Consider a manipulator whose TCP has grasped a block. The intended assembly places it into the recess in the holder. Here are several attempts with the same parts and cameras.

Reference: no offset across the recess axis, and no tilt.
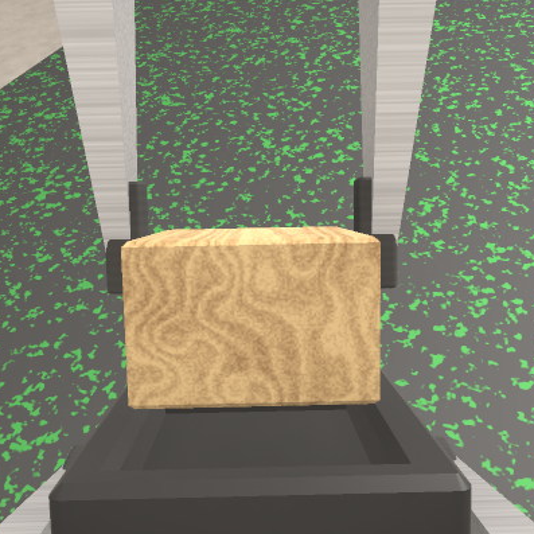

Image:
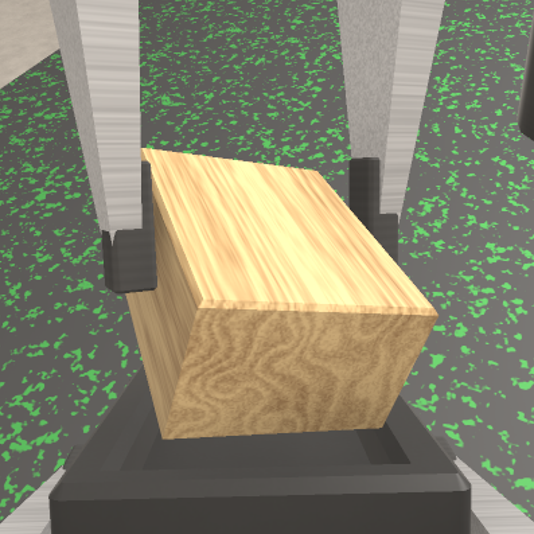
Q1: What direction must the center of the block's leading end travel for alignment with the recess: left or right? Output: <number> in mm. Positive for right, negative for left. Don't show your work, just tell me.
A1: 3

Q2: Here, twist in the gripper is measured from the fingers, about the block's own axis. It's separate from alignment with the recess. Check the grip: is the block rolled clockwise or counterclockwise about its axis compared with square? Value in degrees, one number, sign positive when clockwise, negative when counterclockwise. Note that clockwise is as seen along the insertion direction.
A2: 6

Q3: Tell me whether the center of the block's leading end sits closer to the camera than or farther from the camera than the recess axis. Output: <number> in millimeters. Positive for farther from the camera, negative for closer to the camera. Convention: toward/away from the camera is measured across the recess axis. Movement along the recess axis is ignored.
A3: -1
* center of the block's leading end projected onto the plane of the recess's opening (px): [238, 408]
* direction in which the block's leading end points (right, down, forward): [-0.26, 0.82, 0.51]

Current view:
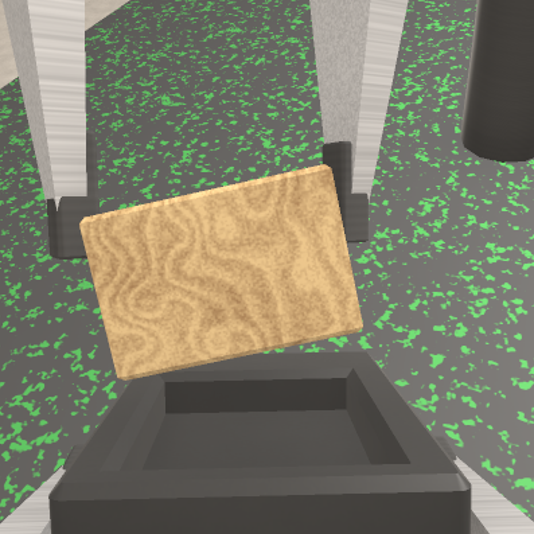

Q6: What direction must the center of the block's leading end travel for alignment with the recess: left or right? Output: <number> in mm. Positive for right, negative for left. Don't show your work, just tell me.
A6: 1

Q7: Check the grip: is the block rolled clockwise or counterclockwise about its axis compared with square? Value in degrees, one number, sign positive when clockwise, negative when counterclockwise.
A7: 32

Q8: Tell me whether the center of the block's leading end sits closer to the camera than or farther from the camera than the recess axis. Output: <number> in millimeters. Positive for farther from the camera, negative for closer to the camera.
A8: 1
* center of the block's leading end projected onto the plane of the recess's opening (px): [249, 406]
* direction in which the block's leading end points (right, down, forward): [0.21, 0.97, 0.12]

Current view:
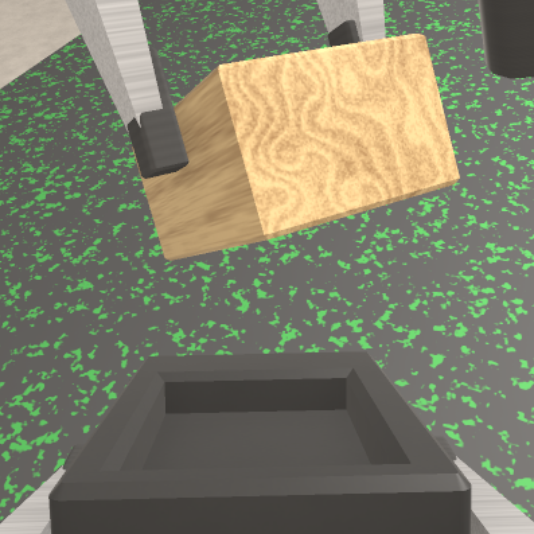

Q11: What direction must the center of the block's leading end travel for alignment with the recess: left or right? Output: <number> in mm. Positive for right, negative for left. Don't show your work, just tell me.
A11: -9

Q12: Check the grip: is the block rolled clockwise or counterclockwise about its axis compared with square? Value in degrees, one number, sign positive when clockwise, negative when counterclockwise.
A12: 0

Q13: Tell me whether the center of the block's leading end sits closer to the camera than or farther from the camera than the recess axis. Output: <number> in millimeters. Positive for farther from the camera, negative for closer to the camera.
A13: 4
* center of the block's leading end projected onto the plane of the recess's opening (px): [298, 400]
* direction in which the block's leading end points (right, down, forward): [0.27, 0.96, 0.10]

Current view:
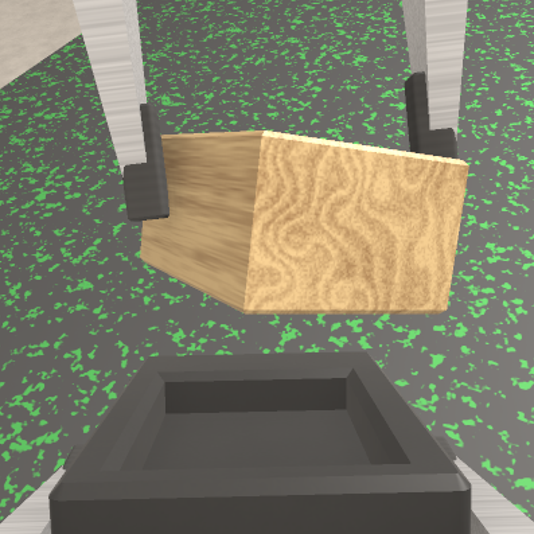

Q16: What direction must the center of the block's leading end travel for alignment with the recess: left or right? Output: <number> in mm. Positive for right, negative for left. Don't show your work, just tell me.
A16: -5

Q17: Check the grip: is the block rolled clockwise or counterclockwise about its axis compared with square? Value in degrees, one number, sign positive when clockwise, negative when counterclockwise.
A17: -27

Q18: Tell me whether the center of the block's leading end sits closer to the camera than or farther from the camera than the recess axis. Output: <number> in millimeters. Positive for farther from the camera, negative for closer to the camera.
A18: 1
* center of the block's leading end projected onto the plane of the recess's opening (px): [279, 406]
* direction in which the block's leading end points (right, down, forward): [-0.10, 0.98, 0.16]

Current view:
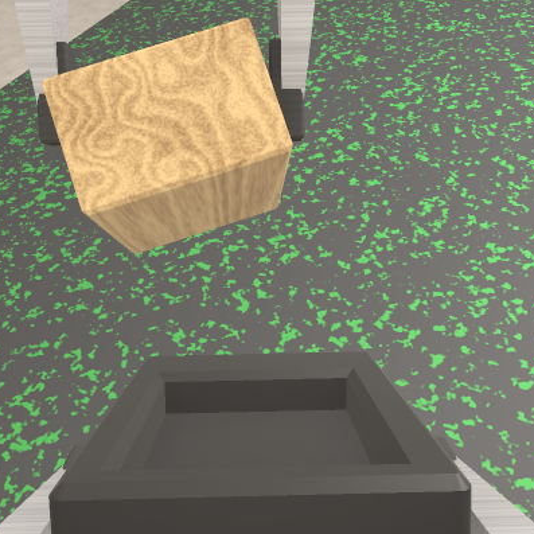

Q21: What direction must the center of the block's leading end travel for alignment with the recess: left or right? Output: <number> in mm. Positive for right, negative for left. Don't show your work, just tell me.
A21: 11

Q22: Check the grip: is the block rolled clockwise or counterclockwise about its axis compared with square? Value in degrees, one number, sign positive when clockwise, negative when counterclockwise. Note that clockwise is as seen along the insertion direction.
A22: -1

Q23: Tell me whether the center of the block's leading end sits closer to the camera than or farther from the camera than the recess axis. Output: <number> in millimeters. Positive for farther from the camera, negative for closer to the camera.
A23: 19
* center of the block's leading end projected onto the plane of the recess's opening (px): [205, 383]
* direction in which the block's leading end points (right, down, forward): [0.32, 0.95, -0.07]

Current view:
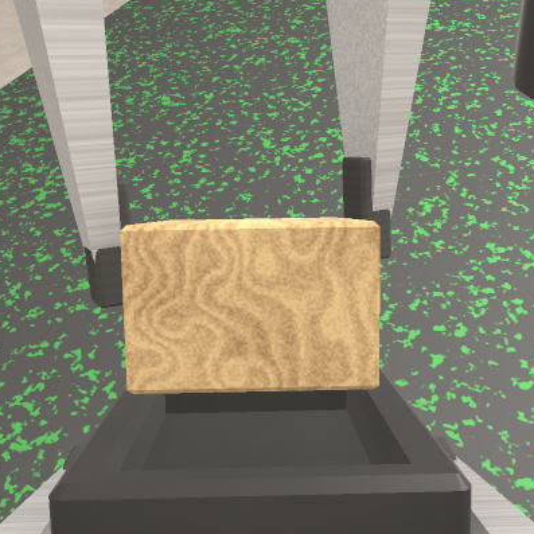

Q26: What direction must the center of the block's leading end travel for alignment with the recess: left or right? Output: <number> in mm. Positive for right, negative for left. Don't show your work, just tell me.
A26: 0

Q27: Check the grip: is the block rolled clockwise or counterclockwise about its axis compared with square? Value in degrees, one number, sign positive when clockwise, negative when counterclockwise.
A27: 25

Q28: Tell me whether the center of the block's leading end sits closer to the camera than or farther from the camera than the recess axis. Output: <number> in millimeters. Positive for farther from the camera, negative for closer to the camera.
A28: 0
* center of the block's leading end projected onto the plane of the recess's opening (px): [254, 407]
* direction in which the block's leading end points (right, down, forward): [0.02, 0.99, 0.12]

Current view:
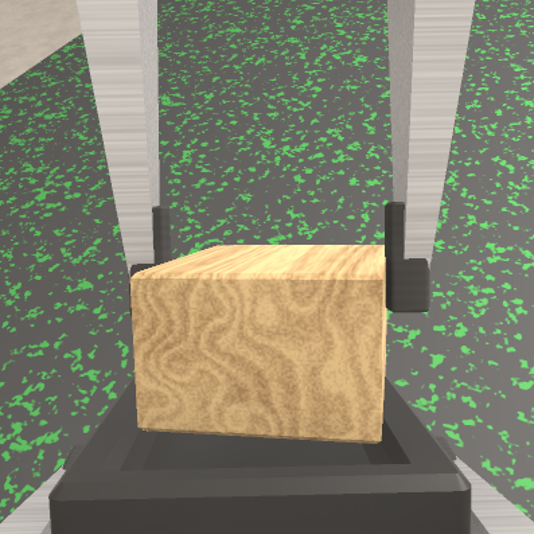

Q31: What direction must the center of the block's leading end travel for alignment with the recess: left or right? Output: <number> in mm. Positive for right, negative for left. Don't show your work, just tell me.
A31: -5

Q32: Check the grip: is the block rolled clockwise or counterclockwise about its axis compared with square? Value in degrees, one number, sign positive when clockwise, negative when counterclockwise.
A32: 12

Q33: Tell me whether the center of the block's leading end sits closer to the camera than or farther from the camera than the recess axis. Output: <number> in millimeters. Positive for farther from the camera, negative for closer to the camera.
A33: 0
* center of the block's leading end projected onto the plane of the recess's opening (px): [282, 407]
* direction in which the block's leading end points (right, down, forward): [0.02, 0.99, 0.15]
